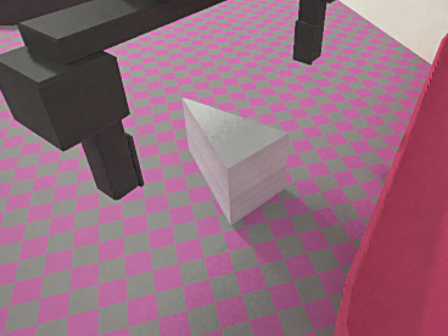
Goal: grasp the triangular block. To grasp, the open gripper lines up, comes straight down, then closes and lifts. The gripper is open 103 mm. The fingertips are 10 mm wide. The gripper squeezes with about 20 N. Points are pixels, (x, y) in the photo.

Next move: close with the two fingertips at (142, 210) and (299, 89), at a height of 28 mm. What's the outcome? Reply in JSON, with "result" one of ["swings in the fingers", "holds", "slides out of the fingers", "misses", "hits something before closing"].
{"result": "holds"}
